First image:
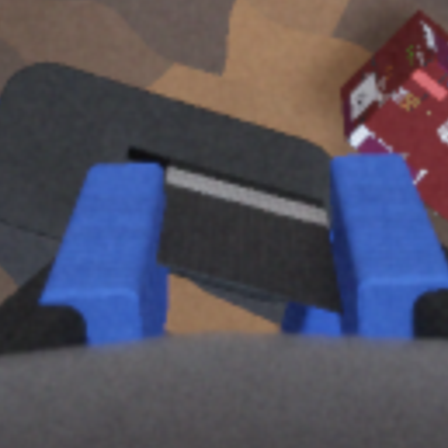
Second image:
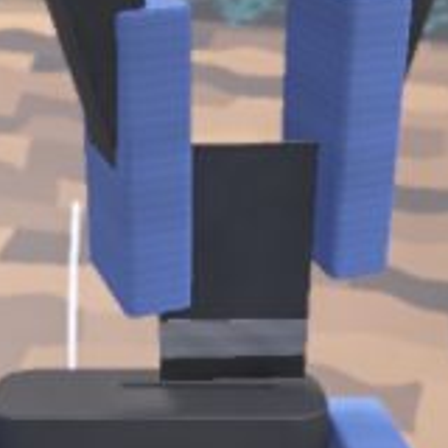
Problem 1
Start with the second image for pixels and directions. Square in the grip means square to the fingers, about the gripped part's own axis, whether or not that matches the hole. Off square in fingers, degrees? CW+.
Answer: +18°
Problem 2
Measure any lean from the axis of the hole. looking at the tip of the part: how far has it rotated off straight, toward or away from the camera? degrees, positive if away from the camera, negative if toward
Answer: +16°
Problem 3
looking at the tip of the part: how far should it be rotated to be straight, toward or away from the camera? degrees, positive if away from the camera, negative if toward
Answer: -16°
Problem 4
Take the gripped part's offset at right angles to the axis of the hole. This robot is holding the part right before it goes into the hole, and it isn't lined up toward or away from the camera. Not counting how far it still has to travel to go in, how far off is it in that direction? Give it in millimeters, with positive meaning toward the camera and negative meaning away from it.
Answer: -1 mm
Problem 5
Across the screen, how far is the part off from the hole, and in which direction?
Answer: 5 mm to the right
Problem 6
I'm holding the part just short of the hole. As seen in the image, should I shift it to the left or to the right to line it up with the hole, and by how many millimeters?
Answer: To the left, 5 mm
